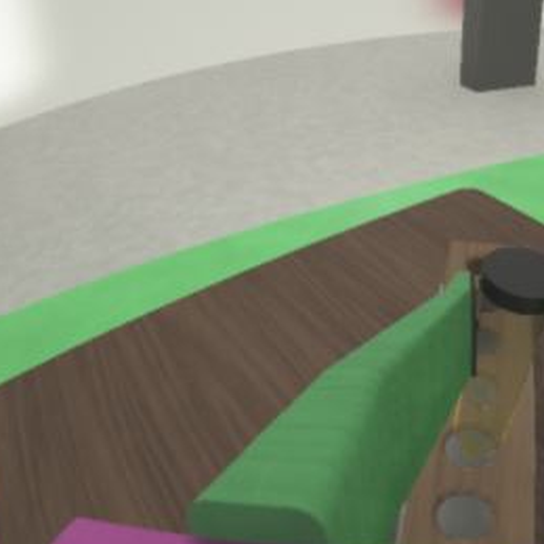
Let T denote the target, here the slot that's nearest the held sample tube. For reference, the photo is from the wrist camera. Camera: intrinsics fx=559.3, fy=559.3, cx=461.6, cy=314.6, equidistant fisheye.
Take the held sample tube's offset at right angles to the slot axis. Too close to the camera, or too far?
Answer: Too close.
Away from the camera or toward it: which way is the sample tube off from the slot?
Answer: toward
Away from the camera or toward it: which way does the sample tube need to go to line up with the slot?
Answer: away
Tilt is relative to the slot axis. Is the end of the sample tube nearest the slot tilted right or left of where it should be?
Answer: left
